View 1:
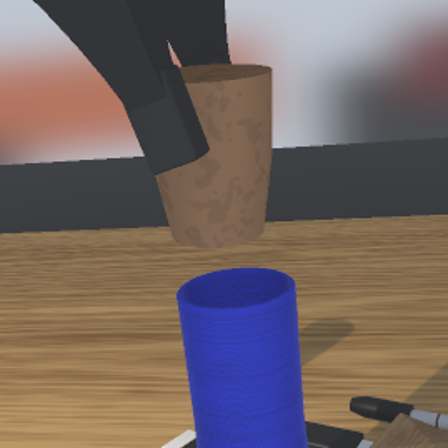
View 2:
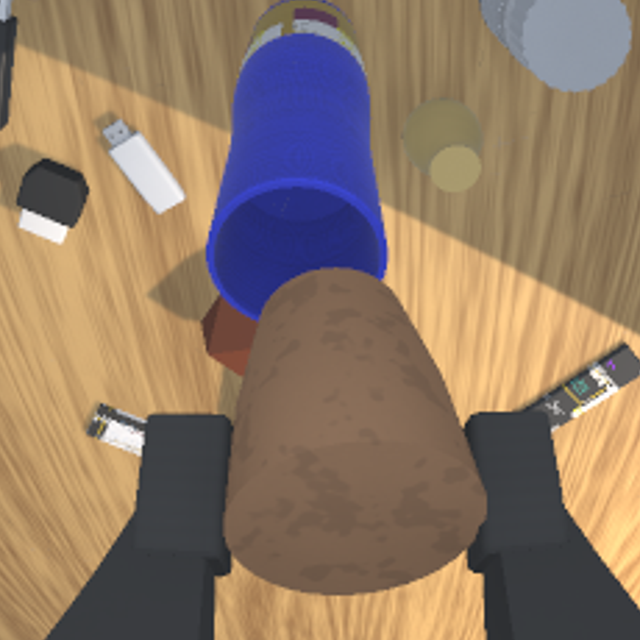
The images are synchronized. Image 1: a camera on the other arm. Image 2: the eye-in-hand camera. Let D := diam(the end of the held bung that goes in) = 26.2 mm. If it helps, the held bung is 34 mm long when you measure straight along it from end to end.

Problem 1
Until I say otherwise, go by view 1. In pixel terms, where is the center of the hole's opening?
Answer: [235, 286]
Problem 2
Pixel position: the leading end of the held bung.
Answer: [218, 231]
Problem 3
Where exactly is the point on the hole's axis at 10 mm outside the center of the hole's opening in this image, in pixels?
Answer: [231, 247]
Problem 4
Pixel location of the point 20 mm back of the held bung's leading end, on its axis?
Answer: [210, 143]
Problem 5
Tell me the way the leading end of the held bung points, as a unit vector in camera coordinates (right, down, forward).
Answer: [0.05, 0.88, 0.46]
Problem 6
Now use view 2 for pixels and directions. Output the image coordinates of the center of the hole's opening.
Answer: [296, 260]
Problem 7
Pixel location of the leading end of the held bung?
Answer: [331, 330]
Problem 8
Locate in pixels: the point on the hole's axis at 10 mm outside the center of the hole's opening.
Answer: [295, 299]
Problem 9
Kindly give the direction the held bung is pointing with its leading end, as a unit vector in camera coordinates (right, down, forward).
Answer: [-0.05, -0.56, 0.82]
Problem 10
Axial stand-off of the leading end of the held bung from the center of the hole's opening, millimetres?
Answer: 15 mm
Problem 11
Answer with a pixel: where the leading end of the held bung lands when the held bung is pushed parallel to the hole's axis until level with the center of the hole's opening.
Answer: [329, 267]
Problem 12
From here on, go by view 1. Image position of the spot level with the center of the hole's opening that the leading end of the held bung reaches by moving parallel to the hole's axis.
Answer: [225, 294]
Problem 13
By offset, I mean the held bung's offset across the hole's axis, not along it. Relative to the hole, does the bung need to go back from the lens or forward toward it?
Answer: Back from the lens, 5 mm.
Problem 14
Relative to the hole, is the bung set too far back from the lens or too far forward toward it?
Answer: Too far forward toward the lens, 5 mm.
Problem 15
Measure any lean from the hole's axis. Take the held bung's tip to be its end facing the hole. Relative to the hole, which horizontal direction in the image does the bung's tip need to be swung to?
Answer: Right
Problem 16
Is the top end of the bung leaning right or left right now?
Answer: Right
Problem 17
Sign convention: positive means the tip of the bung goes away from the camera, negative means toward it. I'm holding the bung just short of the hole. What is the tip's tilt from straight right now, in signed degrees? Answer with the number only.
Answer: 4
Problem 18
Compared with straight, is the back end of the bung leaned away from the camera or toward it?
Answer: Toward the camera
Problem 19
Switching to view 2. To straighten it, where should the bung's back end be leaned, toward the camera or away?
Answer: It should be leaned away from the camera.
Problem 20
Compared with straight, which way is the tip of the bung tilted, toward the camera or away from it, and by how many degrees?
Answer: Away from the camera, 3°
